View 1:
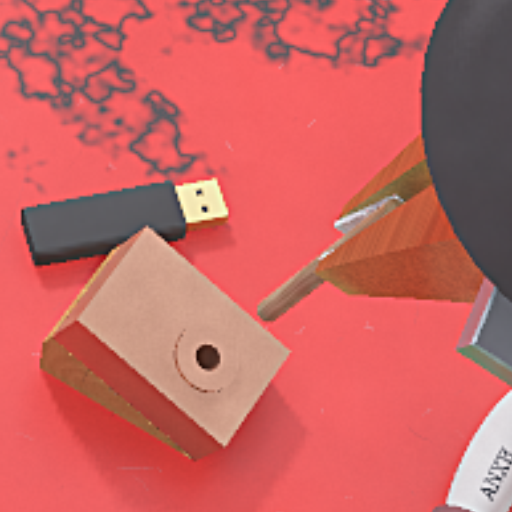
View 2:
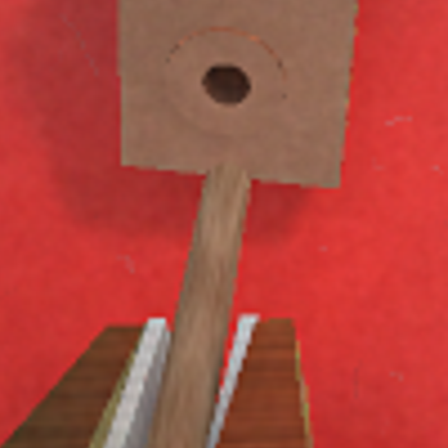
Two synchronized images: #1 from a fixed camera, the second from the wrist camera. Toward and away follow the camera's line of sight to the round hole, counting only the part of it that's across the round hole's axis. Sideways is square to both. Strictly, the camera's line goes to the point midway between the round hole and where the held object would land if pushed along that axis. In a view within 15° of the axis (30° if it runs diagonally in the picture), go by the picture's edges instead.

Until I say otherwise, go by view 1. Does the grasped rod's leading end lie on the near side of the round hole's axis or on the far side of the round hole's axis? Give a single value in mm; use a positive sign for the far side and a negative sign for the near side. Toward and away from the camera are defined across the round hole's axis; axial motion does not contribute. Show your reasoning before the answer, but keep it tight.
View 1: tip at (267, 311), round hole at (208, 357)
View 2: tip at (227, 182), round hole at (226, 84)
Let g be the gap along the axis, d the offset away from view 1's camera, and s the offset downward in view 1
s ≈ -2.4 mm
In view 1 it looks 17.5 mm out along the axis: 0.51 g + 0.86 d = 17.5
In view 2 it looks 3.5 mm across the axis (right is positive): 0.99 d - 0.16 s = 3.5
Solving: g = 29.0 mm, d = 3.1 mm
So: 3.1

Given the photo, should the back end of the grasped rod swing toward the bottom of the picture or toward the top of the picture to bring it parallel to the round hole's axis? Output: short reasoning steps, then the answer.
Tip at (267, 311)
20 mm back along its center line: (305, 281)
If it were straight, that would be at (308, 288)
The difference has a component of 6.8 px toward the top of the picture
At about 4.36 px/mm, that's 6.8 / 4.36 = 1.6 mm
Its back end leans asin(1.6 / 20) = 5° that way, so its tip points toward the bottom of the picture
So: Down
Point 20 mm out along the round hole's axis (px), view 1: (245, 336)
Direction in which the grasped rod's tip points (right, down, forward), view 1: [-0.31, 0.33, 0.89]
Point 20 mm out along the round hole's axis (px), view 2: (206, 151)
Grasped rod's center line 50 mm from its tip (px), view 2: (182, 426)
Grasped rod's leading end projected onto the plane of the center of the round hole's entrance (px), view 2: (253, 81)
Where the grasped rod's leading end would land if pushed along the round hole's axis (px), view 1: (212, 343)

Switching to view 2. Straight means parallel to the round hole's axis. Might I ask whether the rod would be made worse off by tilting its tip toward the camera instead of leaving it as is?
No

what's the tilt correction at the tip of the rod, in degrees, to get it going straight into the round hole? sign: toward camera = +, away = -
+4°

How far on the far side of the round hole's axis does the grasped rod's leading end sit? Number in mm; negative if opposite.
-1.8

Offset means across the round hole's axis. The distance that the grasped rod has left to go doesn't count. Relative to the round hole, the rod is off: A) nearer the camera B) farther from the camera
A

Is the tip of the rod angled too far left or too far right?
Too far left

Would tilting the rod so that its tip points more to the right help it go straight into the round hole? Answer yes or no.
yes
